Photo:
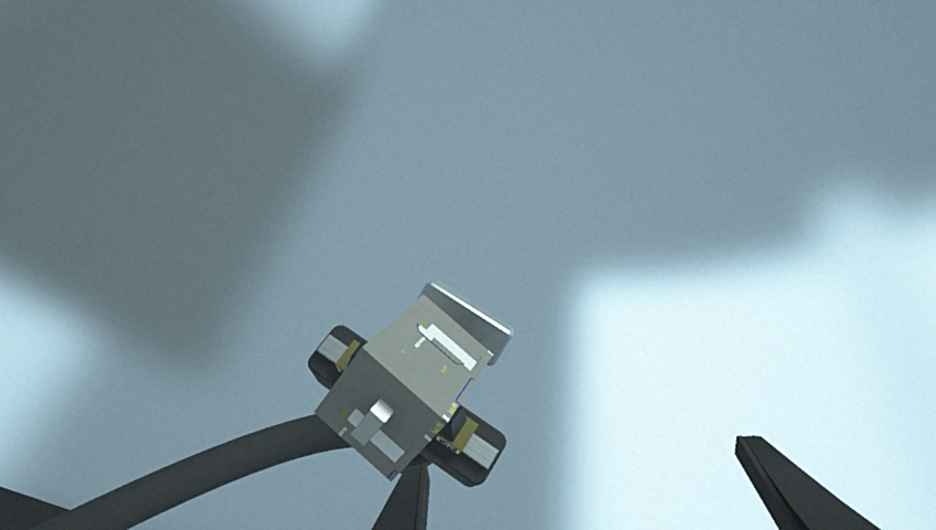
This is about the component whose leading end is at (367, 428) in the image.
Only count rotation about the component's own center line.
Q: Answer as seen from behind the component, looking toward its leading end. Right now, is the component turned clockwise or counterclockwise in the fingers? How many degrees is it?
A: Counterclockwise, 9.0°
